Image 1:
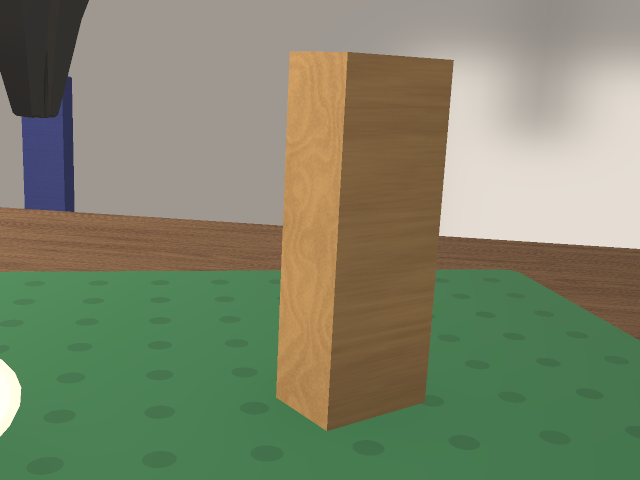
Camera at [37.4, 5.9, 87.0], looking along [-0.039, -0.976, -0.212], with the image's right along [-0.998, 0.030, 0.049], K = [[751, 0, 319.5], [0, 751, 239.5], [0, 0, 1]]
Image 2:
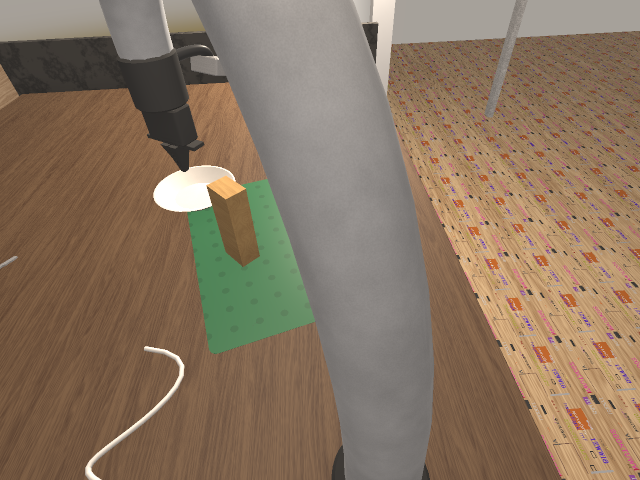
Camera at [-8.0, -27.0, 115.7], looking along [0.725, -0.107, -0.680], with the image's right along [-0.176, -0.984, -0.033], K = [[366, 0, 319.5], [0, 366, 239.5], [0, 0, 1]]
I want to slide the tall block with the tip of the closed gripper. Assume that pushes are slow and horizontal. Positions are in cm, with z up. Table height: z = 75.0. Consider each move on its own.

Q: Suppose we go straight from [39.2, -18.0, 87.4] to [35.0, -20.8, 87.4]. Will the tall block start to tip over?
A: Yes

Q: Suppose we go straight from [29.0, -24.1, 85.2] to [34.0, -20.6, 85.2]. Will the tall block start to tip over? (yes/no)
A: yes
